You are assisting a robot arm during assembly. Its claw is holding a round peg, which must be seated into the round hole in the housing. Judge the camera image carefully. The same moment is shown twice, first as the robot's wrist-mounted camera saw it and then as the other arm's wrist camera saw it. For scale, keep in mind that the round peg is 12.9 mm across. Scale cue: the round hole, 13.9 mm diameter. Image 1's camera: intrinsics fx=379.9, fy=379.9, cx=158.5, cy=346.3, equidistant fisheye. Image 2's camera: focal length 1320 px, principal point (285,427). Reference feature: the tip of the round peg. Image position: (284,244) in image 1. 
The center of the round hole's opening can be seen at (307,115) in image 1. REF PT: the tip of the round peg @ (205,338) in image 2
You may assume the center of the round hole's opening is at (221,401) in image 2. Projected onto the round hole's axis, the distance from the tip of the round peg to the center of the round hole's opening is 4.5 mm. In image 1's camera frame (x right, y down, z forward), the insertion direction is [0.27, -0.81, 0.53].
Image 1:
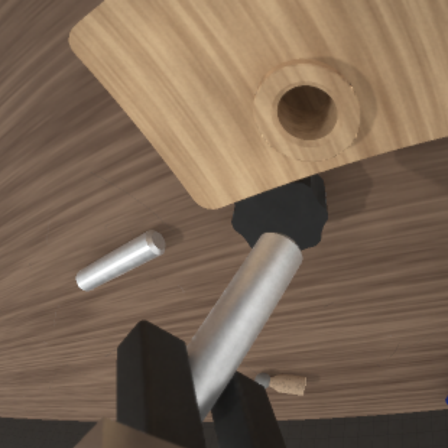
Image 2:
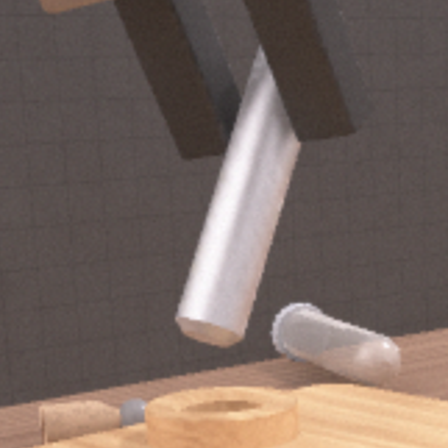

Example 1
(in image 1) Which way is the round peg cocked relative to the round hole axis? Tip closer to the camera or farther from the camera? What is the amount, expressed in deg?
Closer, 14 deg
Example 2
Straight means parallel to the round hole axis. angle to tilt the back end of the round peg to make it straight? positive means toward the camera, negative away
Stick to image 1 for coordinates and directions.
+14°
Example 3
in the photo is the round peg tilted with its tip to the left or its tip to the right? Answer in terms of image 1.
right
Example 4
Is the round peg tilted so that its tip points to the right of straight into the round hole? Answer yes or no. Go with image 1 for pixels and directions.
yes
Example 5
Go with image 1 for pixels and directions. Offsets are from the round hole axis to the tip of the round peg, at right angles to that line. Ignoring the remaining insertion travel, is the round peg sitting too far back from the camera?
Yes.
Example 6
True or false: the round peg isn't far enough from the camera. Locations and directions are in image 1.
False
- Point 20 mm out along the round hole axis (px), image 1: (312,152)
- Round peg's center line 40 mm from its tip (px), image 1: (205,367)
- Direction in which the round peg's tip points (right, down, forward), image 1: [0.56, -0.81, 0.16]
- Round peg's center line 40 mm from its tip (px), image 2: (266,138)
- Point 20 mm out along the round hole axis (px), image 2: (214,277)
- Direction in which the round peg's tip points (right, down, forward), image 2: [-0.28, 0.95, -0.11]
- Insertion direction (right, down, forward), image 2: [0.04, 0.97, 0.23]
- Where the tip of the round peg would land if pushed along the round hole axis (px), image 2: (207,362)
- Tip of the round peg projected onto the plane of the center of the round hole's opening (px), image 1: (284,234)
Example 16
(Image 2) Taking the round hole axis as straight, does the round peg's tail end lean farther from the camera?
Yes
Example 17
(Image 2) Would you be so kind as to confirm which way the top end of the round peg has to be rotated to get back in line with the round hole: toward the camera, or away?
Toward
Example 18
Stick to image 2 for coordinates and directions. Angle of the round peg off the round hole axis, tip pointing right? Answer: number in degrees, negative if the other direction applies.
-20
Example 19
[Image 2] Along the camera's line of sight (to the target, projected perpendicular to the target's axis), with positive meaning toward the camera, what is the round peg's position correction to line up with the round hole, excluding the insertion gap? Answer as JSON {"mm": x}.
{"mm": 35.6}
